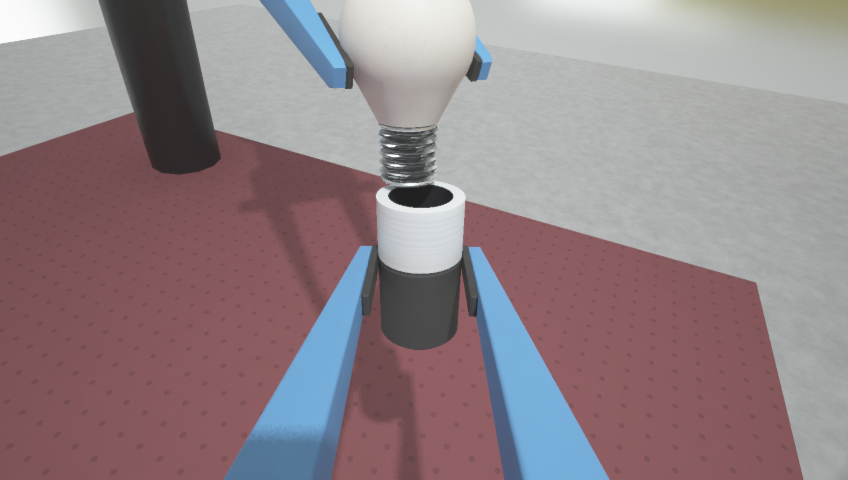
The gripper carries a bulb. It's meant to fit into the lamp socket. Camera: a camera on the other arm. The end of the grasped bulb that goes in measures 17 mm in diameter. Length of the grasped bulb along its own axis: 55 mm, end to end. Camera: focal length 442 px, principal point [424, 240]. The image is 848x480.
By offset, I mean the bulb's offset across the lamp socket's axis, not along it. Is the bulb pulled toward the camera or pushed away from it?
pushed

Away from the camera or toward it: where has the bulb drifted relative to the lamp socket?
Away from it

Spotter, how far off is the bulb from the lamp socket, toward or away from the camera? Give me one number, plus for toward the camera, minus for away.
-8.4 mm

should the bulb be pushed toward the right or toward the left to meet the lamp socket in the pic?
toward the right

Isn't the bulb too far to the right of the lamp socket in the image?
No

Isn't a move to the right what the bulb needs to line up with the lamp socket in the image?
Yes
